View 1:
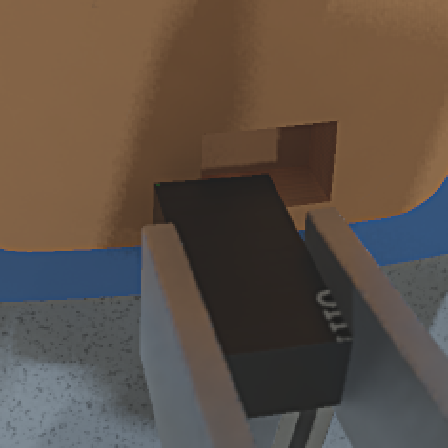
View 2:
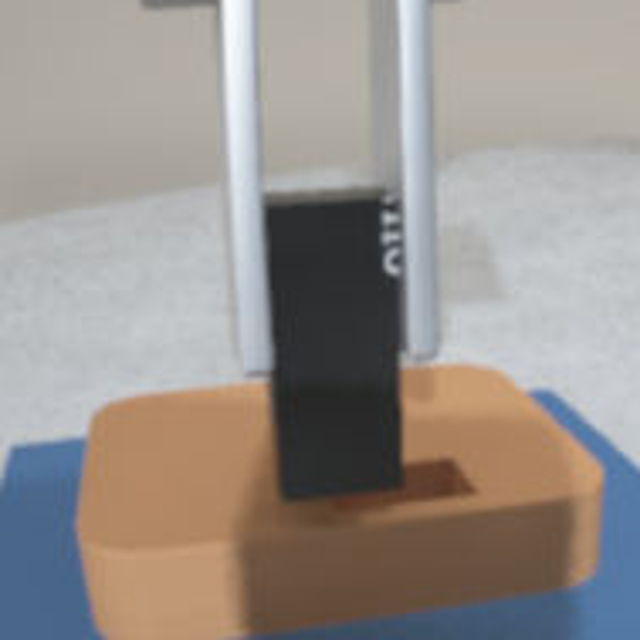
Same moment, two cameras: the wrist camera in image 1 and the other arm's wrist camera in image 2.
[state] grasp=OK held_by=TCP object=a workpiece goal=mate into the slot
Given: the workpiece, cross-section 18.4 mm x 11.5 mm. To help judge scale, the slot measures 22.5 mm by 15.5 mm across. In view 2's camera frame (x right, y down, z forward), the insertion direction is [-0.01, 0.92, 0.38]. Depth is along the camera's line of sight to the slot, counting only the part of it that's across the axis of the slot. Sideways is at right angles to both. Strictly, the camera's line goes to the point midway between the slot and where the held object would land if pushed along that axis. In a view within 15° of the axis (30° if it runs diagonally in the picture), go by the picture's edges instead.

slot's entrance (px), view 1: (268,169)
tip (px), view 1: (209,208)
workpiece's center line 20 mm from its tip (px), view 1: (236,279)
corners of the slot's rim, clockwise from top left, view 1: (202,134), (338,120), (330,201), (199,216)
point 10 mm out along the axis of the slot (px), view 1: (284,200)
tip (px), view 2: (336,481)
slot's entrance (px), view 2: (397,483)
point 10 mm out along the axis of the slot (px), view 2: (395,424)
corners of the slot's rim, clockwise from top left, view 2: (319,472), (452,457), (479,494), (336,512)
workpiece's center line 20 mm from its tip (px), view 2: (330,355)
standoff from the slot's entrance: 3.5 mm
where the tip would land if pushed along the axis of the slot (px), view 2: (338,502)
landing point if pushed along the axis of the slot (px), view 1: (205,197)

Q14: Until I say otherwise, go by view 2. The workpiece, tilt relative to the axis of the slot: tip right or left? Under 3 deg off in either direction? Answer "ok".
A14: ok

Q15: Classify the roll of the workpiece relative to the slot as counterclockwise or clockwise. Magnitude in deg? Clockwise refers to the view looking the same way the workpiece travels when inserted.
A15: 0 deg

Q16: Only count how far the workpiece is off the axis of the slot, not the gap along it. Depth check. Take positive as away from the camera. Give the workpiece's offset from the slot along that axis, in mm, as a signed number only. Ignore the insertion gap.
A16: -6.0

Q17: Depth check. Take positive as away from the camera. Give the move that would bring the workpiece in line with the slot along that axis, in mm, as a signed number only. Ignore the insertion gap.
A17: +6.0
